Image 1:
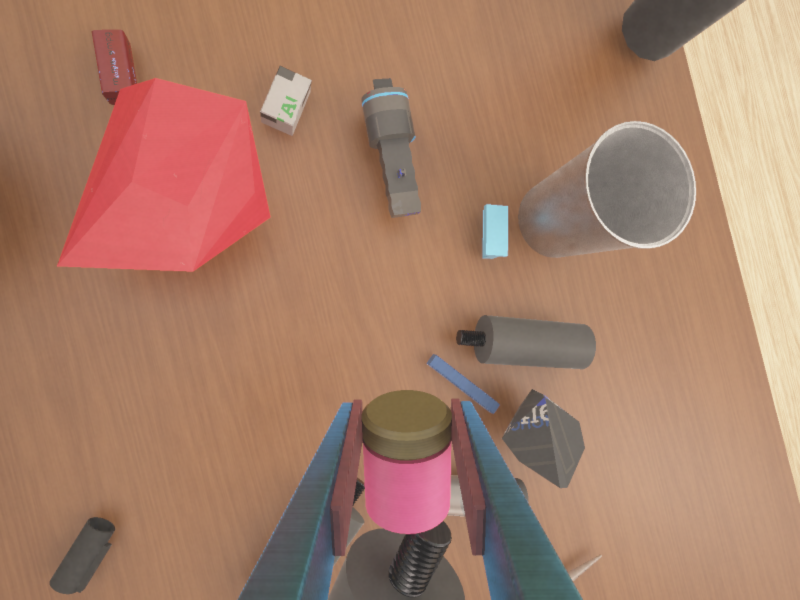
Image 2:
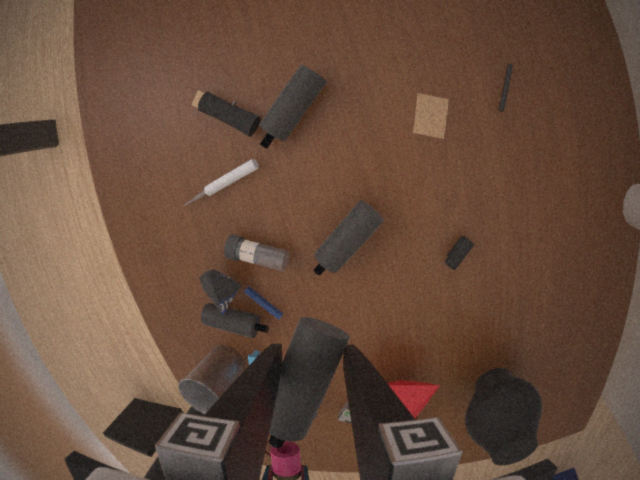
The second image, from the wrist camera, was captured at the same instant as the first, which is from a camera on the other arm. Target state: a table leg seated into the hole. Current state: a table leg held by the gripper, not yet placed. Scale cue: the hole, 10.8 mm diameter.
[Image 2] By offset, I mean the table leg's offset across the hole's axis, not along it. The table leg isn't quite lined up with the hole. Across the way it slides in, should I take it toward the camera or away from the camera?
away
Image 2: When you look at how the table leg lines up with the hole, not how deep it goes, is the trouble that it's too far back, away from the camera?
No
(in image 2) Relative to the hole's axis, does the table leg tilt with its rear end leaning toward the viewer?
Yes
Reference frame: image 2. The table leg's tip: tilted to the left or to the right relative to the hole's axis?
Left
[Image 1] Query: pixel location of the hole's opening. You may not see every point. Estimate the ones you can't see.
(407, 501)
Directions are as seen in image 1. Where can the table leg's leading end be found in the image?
(432, 527)
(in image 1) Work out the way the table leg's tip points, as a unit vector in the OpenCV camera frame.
[0.36, -0.89, -0.28]
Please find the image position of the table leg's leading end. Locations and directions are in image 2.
(275, 443)
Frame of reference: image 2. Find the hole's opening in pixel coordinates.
(285, 449)
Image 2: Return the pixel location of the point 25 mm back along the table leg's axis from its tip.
(287, 415)
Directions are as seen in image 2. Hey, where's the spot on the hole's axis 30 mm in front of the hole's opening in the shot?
(281, 412)
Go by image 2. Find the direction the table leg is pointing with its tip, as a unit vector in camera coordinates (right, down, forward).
[-0.36, 0.93, -0.05]
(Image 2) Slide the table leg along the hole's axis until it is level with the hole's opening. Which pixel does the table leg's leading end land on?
(276, 450)
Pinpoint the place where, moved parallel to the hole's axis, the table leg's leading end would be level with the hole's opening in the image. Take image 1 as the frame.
(433, 506)
